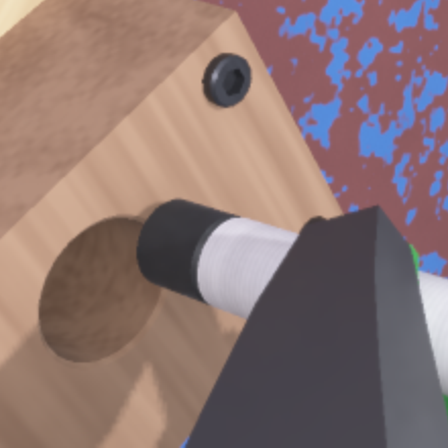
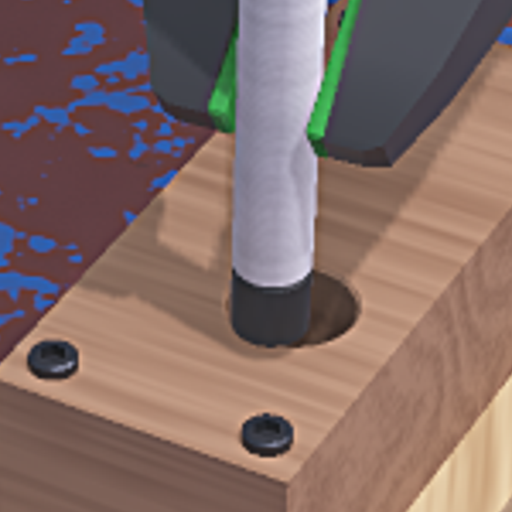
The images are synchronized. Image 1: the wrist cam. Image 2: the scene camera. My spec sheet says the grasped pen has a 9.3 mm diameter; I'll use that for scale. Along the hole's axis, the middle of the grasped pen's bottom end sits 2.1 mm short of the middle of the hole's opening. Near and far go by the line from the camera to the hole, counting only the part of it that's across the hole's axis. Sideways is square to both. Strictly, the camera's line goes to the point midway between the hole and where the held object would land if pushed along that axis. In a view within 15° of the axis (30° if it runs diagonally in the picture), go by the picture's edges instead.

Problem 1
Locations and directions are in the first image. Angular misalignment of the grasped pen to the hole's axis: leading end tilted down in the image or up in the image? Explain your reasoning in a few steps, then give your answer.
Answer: Leading end at x=165, y=239
10 mm back along its center line: x=228, y=261
If it were straight, that would be at x=225, y=269
The difference has a component of 8.9 px up in the image
At about 10.14 px/mm, that's 8.9 / 10.14 = 0.9 mm
Its rear end leans asin(0.9 / 10) = 5° that way, so its leading end points down in the image
=> Down
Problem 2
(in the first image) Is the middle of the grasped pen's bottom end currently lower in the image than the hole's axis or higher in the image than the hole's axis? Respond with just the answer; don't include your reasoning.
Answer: Higher
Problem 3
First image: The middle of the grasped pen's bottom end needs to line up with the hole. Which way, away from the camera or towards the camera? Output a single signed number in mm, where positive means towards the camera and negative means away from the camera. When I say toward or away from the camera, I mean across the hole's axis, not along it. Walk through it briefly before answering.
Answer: The first image: leading end at x=165, y=239, hole at x=107, y=291
The second image: leading end at x=269, y=326, hole at x=291, y=303
Let g be the gap along the axis, d the offset away from the first image's camera, and s the offset downward in the first image
s ≈ -7.4 mm
In the first image it looks 2.4 mm out along the axis: 0.67 g + 0.74 d + 0.03 s = 2.4
In the second image it looks -2.5 mm across the axis (right is positive): -0.99 d + 0.11 s = -2.5
Solving: g = 2.0 mm, d = 1.7 mm
=> 1.7
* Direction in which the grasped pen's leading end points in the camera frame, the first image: [-0.78, -0.08, 0.62]
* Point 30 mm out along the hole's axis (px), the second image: x=301, y=95
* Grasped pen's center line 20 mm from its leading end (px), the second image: x=274, y=197
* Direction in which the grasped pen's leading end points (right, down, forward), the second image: [0.03, 0.67, 0.74]
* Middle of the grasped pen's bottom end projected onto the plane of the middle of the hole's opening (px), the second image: x=269, y=340
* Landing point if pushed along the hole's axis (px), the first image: x=153, y=234
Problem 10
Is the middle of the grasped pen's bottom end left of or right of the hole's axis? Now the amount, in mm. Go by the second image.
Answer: 2.5 mm left
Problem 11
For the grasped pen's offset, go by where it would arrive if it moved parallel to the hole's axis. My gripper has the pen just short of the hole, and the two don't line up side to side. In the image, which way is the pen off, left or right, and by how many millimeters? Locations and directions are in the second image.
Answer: Left, 2.5 mm
